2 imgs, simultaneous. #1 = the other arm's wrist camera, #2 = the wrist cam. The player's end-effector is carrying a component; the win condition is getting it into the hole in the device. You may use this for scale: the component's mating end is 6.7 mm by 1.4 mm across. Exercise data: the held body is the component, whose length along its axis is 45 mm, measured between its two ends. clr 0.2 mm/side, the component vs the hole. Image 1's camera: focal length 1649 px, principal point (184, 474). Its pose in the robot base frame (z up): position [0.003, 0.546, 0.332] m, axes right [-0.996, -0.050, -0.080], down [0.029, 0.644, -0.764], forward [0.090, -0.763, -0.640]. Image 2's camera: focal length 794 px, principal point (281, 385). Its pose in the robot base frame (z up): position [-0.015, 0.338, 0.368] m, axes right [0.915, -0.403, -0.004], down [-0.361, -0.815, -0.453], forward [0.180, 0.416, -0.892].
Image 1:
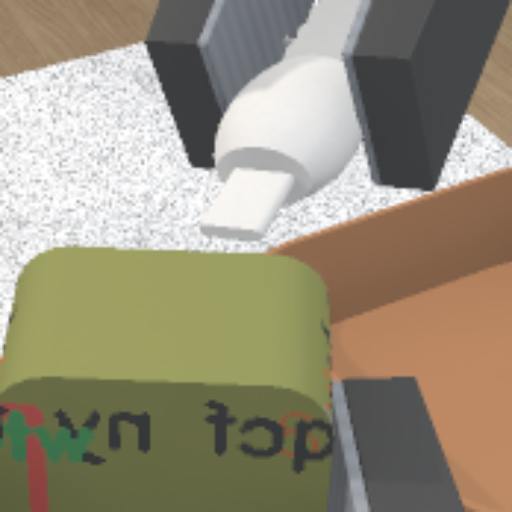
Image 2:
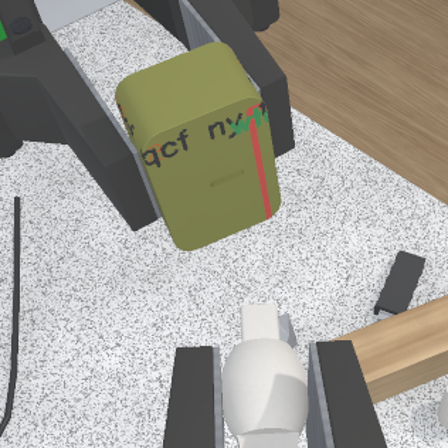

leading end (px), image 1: (229, 233)
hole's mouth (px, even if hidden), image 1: (147, 425)
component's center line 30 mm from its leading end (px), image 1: (328, 67)
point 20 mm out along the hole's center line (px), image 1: (161, 285)
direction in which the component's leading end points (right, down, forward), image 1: [-0.37, 0.68, -0.63]
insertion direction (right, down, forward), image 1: [-0.05, 0.66, -0.75]
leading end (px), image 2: (258, 306)
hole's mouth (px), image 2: (227, 178)
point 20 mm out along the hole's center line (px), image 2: (268, 253)
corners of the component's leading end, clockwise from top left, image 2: (239, 304), (276, 303), (276, 308), (239, 309)
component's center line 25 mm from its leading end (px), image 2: (267, 428)
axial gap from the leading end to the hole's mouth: 29.5 mm
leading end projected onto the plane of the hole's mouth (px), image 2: (199, 191)
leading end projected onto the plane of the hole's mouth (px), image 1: (220, 431)
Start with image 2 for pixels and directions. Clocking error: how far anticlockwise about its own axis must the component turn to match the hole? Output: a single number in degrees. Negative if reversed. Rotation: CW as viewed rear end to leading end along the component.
9
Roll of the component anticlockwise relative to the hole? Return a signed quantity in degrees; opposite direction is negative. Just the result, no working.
-9
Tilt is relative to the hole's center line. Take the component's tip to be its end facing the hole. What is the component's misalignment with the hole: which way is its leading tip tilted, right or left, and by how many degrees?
Right, 18 degrees
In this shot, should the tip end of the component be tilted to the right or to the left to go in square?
It should be tilted to the left.
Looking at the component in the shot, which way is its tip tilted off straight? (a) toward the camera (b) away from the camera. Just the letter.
b
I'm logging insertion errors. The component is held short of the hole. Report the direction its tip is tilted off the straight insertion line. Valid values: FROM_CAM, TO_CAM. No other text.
FROM_CAM
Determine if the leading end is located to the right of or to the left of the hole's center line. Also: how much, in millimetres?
left, 6.0 mm
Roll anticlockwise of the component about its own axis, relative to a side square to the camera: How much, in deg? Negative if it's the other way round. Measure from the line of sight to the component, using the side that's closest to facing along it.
-3
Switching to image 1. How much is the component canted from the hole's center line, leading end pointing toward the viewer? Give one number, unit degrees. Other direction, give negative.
-7
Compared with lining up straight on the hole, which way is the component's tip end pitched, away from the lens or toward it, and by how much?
Away from the lens, 7°
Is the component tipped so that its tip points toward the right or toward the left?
Its tip points toward the left.
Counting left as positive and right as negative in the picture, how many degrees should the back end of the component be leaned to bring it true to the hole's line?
19°
